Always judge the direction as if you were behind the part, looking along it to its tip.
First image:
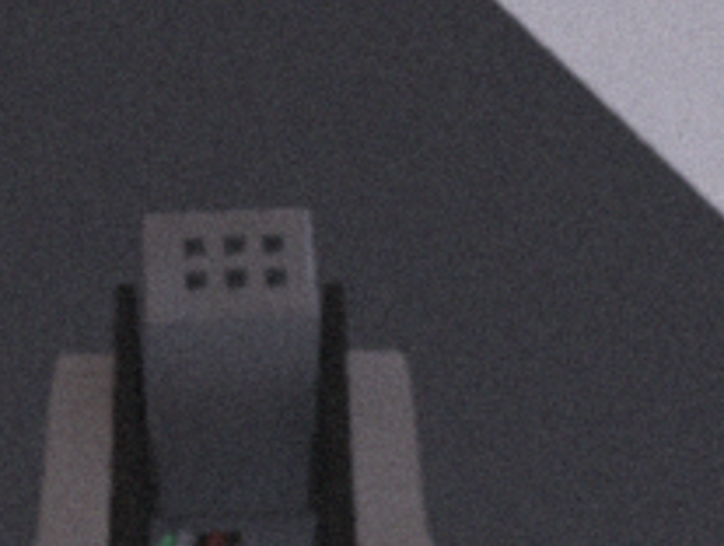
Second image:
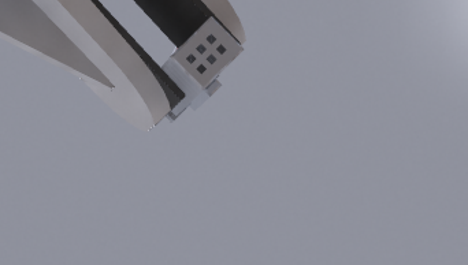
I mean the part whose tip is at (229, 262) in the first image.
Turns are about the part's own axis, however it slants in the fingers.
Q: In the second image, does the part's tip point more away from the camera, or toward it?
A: toward
